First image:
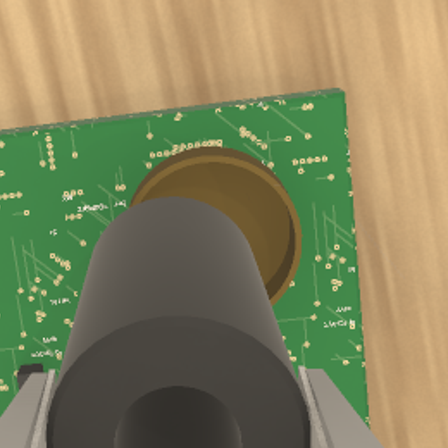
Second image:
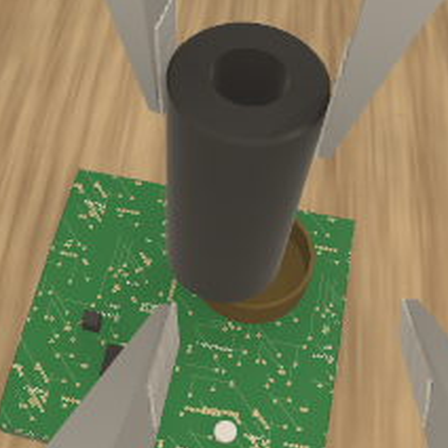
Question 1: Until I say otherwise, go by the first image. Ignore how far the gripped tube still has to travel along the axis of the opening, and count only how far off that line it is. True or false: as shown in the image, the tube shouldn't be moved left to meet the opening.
True
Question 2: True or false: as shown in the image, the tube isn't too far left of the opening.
False
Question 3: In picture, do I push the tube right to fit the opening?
Yes
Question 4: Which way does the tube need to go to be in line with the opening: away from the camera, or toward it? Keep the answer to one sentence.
It needs to go toward the camera.
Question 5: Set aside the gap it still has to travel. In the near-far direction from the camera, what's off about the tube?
It's too far from the camera.
